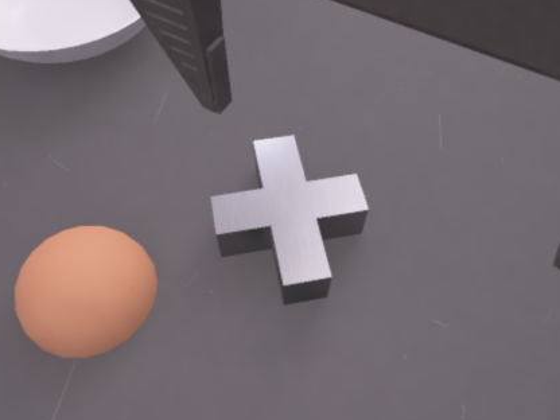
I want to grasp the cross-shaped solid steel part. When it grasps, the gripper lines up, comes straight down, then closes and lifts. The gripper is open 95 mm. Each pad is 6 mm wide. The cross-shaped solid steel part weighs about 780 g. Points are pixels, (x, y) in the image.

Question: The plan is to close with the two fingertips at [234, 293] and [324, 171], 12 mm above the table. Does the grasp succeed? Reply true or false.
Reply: true
